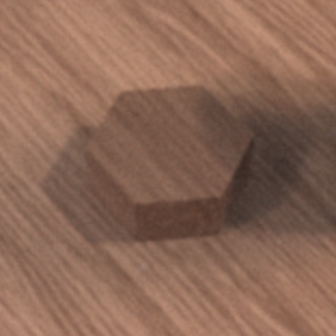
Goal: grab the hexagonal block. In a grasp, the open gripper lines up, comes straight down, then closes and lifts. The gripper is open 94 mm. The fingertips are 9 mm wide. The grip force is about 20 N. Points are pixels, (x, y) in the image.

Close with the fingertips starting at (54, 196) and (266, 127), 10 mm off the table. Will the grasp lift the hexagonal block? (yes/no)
yes
